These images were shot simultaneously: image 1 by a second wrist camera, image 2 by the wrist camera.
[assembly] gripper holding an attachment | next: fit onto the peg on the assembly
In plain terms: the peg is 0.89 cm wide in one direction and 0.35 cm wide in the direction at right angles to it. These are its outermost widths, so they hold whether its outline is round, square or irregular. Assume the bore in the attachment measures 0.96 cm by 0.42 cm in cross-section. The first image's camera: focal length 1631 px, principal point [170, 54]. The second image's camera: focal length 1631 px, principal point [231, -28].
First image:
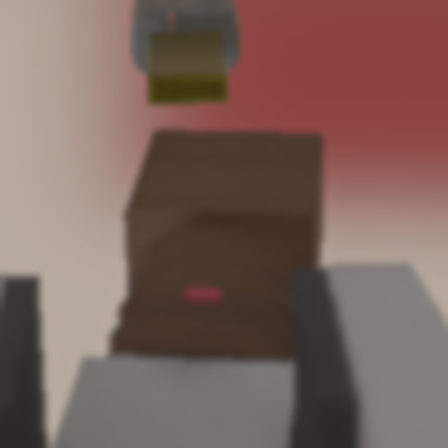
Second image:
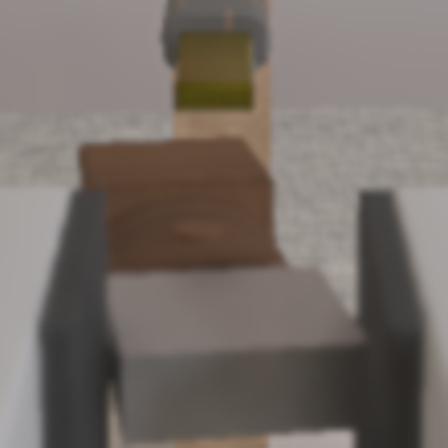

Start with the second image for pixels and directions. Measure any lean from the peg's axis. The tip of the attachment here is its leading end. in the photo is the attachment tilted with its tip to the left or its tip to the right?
left
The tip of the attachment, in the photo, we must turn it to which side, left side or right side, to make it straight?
right
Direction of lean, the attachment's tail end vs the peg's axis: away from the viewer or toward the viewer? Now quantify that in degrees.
8° toward
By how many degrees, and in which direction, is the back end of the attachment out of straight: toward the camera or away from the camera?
8°, toward the camera
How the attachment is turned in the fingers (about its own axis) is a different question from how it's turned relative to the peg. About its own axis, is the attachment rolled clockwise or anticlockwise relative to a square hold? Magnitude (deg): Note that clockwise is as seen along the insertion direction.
1° anticlockwise
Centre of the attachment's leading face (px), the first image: [238, 179]
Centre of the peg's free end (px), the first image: [187, 91]
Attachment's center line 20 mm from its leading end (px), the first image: [213, 290]
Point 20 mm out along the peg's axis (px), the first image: [189, 145]
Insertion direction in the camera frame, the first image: [0.00, -0.24, 0.97]
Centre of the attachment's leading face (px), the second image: [163, 192]
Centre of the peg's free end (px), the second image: [214, 98]
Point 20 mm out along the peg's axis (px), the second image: [211, 162]
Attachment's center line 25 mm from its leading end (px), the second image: [195, 270]
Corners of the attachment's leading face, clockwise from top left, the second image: [77, 142], [246, 135], [247, 242], [79, 250]
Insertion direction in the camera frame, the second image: [0.00, -0.24, 0.97]
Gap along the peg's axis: 29.3 mm
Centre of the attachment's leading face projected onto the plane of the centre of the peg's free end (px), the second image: [174, 93]
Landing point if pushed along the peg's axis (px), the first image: [227, 95]
